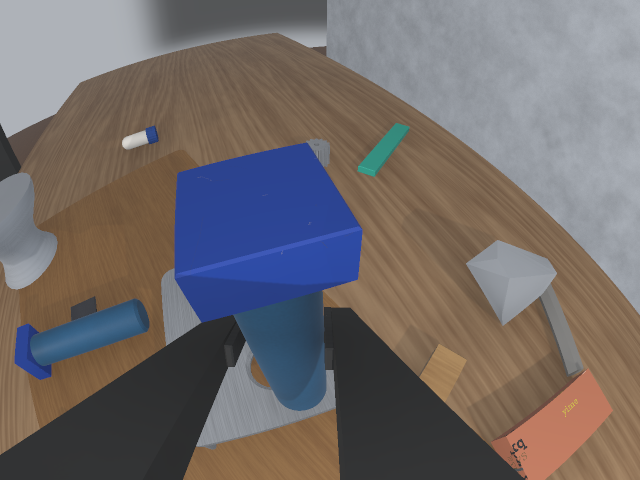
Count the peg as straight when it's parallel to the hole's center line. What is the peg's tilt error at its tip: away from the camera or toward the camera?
The tip is off by 2° toward the camera.
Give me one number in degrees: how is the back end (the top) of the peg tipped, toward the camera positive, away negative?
-2°
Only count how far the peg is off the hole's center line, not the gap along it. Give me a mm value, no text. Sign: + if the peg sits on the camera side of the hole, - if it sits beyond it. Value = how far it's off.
18.7
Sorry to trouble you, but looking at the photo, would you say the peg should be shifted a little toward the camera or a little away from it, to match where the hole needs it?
away
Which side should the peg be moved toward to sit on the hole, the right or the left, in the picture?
left
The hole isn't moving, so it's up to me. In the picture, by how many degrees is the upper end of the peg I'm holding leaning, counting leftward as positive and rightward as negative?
2°
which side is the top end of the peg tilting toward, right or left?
left
